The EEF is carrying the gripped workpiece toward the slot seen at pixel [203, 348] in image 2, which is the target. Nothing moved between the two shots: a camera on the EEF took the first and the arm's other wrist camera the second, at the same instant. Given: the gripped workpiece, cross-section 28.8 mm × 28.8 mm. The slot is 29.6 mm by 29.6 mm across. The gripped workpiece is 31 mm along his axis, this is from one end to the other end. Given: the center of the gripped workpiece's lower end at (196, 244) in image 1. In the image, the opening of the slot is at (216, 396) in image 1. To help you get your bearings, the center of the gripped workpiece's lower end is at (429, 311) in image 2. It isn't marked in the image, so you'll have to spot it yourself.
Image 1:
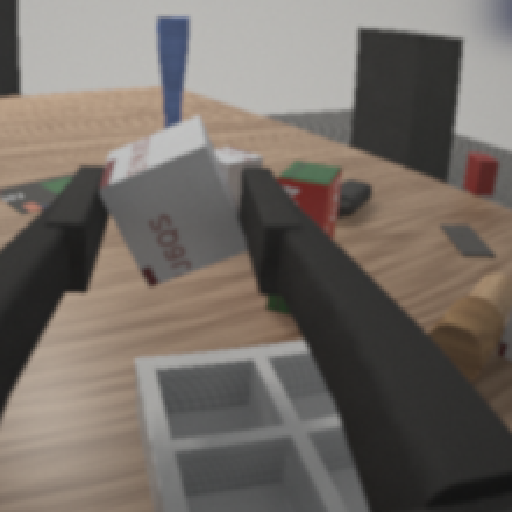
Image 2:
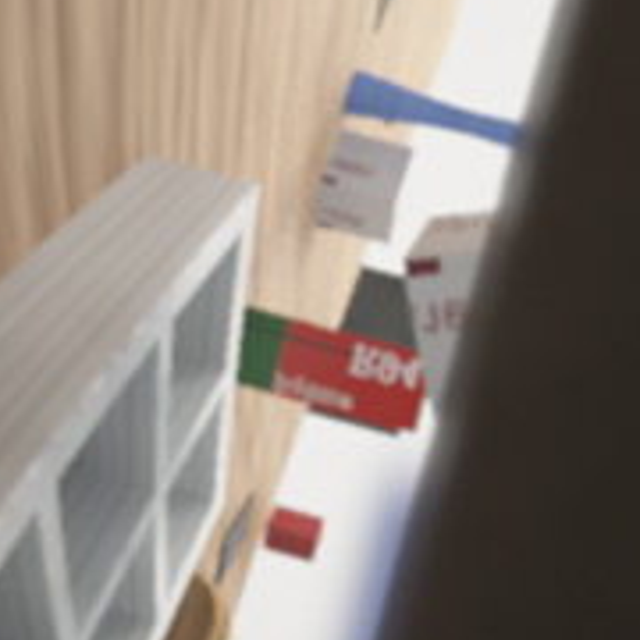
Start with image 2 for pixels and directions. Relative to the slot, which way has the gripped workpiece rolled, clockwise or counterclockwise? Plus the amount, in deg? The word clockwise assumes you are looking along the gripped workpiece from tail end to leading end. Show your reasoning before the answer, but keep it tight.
Across its leading end, its midline runs from (416, 235) to (442, 382)
Matched to the slot, that would run from (414, 240) to (444, 376)
So it's rolled about 10° clockwise
Final answer: clockwise, 10°

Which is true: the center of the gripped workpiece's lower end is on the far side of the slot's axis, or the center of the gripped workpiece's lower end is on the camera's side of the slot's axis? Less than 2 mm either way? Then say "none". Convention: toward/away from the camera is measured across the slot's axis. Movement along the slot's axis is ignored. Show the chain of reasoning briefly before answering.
Image 2: leading end at (429, 311), slot at (203, 348)
Image 1: leading end at (196, 244), slot at (216, 396)
Let g be the gap along the axis, d the offset away from image 2's camera, and s the offset downward in image 2
s ≈ -16.4 mm
In image 2 it looks 37.4 mm out along the axis: 0.97 g + 0.25 d + 0.02 s = 37.4
In image 1 it looks 42.5 mm out along the axis: 0.76 g + 0.61 d - 0.2 s = 42.5
Solving: g = 32.9 mm, d = 23.3 mm
Final answer: far side

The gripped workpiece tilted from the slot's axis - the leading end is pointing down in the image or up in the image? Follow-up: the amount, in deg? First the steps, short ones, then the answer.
Leading end at (429, 311)
10 mm back along its center line: (483, 305)
If it were straight, that would be at (482, 325)
The difference has a component of 18.9 px up in the image
At about 5.48 px/mm, that's 18.9 / 5.48 = 3.4 mm
Its tail end leans asin(3.4 / 10) = 20° that way, so its leading end points down in the image
Final answer: down, 20°

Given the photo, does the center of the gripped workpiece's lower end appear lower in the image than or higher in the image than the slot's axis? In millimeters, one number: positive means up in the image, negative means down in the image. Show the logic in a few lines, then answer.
Leading end at (429, 311), slot at (203, 348)
Gap along the axis ≈ 33.1 mm
Pushed straight in, it lands at (258, 264)
Its miss has a component of 95.6 px up in the image
Scale that way ≈ 5.83 px/mm
Offset = 95.6 / 5.83 = 16.4 mm
Final answer: 16.4

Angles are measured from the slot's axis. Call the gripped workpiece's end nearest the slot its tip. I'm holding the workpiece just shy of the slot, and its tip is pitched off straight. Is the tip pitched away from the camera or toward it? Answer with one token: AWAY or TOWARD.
AWAY

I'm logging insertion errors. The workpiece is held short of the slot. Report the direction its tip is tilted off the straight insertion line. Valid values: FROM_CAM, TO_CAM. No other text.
FROM_CAM
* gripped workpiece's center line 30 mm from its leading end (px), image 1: (154, 152)
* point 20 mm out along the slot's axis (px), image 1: (220, 336)
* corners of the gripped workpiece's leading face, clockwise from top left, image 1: (152, 239), (237, 206), (250, 250), (148, 288)
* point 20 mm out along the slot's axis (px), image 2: (323, 383)
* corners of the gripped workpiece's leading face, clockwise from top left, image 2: (429, 216), (452, 353), (431, 417), (401, 259)
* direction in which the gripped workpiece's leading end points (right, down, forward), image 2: [-0.99, 0.11, 0.12]
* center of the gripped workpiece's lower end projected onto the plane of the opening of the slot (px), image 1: (193, 340)

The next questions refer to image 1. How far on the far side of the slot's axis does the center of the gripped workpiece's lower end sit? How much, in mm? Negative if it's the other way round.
26.9

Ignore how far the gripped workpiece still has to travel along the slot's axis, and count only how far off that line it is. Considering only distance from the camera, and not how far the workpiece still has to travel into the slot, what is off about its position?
It is too far from the camera
